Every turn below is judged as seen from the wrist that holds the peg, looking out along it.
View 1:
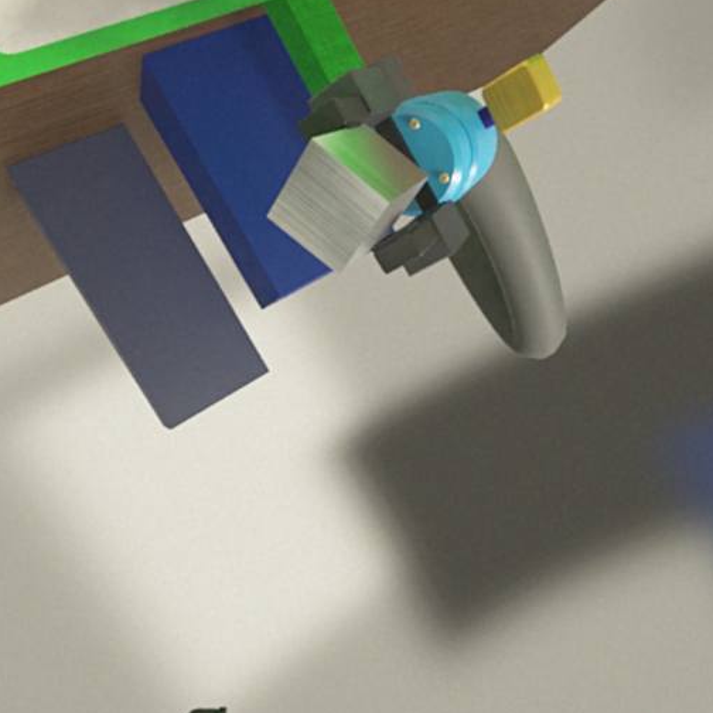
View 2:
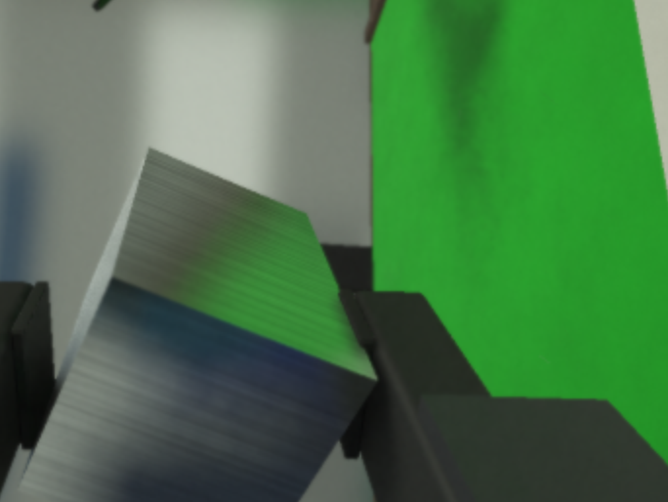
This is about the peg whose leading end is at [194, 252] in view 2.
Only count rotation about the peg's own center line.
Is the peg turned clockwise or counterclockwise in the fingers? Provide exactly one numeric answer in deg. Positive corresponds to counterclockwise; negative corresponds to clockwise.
-22
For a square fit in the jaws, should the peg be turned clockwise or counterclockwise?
counterclockwise
